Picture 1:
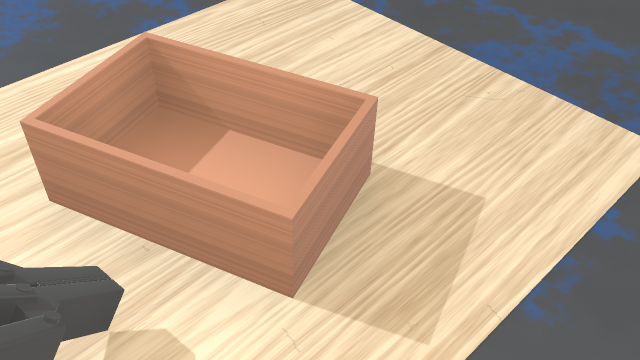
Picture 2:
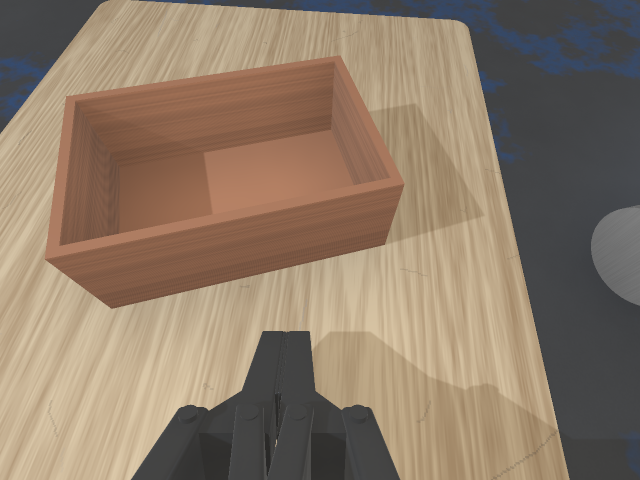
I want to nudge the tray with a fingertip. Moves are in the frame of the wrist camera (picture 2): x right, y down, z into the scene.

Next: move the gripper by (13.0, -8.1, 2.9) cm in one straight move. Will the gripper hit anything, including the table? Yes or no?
No
